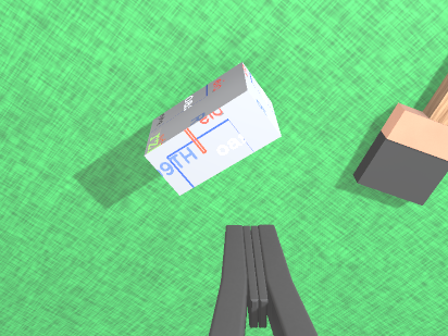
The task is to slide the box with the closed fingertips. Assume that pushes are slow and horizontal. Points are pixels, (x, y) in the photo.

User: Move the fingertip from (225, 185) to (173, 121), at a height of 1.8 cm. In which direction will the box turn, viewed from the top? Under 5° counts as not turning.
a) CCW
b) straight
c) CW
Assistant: c
